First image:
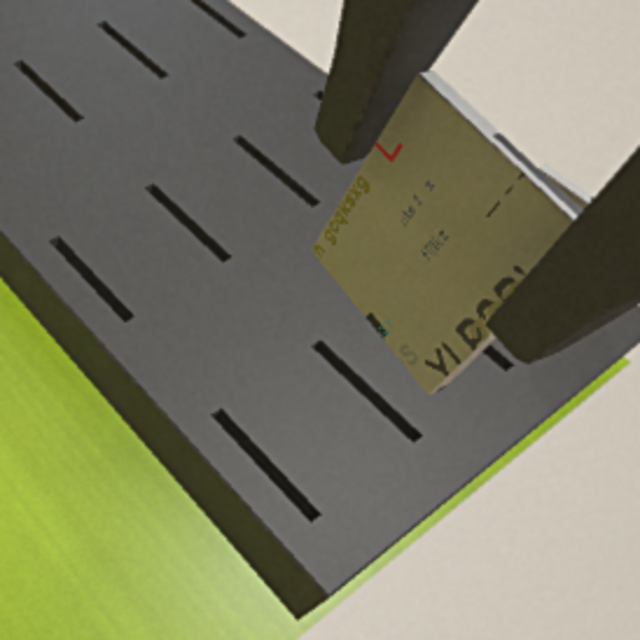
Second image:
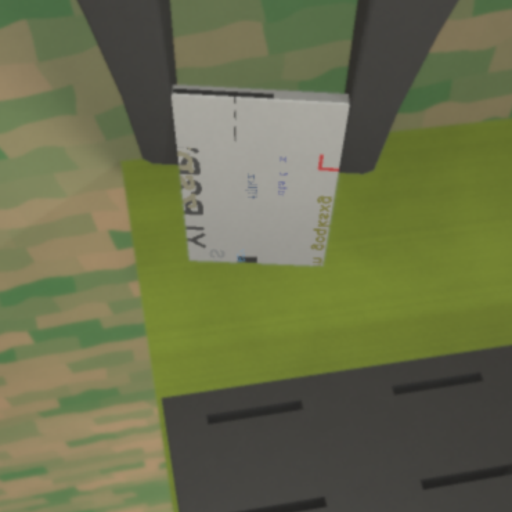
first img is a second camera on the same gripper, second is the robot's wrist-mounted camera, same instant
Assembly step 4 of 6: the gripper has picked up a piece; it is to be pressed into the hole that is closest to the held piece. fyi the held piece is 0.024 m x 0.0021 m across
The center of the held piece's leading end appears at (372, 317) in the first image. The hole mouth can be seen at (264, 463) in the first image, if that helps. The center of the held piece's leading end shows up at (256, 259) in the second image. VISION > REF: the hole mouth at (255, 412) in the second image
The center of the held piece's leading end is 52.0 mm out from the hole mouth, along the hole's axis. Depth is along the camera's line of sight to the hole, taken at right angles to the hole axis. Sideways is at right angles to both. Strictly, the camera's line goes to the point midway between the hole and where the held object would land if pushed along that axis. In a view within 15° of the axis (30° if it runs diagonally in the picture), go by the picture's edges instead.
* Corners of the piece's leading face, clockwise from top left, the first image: (310, 251), (323, 246), (441, 390), (427, 396)
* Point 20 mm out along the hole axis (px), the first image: (303, 414)
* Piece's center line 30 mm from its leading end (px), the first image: (495, 159)
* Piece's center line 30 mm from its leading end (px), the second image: (260, 107)
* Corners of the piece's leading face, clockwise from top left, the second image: (190, 251), (322, 257), (322, 266), (189, 260)
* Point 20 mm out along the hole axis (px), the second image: (256, 369)
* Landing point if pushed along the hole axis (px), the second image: (253, 400)
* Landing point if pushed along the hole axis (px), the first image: (250, 471)

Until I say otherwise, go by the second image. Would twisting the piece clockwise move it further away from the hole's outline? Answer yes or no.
Yes

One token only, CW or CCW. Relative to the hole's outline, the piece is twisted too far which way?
CW

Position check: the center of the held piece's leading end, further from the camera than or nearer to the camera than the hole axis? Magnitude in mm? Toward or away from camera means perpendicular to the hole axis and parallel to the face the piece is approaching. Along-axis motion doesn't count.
Further, 3 mm

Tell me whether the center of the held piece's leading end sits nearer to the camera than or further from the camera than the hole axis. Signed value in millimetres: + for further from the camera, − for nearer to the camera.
3

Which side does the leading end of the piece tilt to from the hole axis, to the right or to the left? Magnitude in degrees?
0 degrees
